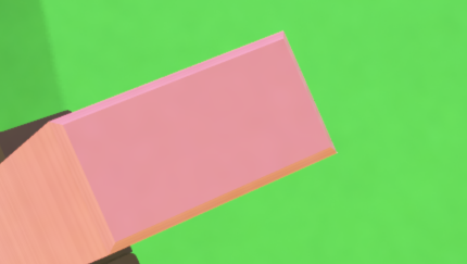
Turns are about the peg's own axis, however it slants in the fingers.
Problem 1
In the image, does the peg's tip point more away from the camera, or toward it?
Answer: toward
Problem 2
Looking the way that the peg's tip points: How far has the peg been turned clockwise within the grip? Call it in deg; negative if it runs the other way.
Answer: 0
